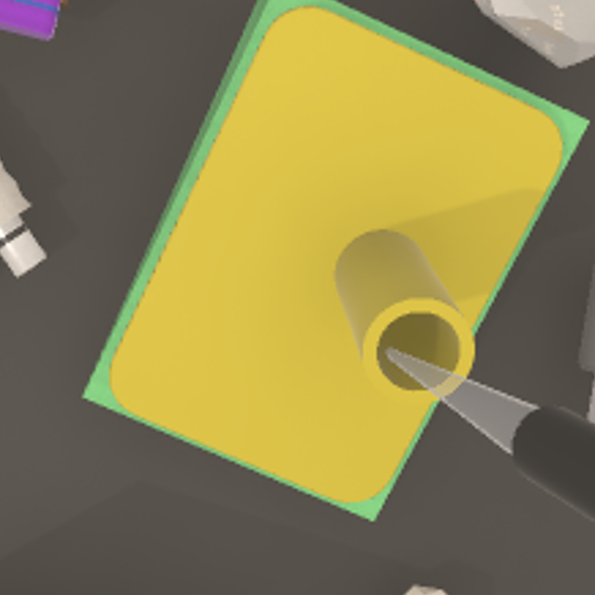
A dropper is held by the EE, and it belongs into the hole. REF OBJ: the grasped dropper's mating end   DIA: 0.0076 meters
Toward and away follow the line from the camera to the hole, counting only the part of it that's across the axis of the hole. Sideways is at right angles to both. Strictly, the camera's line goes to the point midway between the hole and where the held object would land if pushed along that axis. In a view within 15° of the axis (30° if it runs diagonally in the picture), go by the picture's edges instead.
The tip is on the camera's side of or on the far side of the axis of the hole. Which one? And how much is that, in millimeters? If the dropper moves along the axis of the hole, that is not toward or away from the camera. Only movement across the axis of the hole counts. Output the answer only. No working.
13.4 mm to the camera's side
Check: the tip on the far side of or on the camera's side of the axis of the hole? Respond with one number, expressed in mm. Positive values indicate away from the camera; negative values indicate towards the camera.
-13.4
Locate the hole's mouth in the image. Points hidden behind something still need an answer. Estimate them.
[418, 351]
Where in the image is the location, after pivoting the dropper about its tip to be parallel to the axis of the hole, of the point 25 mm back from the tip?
[415, 414]
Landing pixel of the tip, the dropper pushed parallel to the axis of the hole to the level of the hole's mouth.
[366, 298]
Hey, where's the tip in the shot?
[389, 353]
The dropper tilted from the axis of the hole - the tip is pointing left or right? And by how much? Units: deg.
17° left
